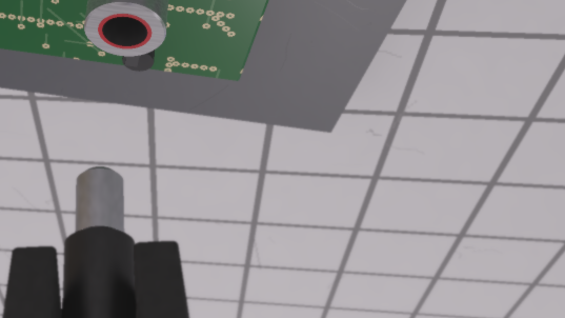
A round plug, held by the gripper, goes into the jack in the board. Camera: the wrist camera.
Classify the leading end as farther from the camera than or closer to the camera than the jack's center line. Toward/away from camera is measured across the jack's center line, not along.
Farther
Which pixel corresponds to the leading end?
[99, 175]
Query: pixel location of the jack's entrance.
[124, 31]
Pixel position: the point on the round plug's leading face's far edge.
[99, 183]
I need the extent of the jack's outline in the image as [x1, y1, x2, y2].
[102, 16, 147, 46]
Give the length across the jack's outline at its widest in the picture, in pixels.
46 px
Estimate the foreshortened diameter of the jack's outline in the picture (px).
29 px
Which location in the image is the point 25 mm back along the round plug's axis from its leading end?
[99, 305]
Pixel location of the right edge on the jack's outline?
[147, 34]
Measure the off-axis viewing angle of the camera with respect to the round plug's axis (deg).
58°
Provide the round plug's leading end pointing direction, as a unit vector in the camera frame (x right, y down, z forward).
[0.00, -0.80, 0.60]
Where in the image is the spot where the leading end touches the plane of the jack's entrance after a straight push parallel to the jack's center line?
[115, 44]
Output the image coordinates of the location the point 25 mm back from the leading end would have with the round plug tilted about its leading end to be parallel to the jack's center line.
[84, 306]
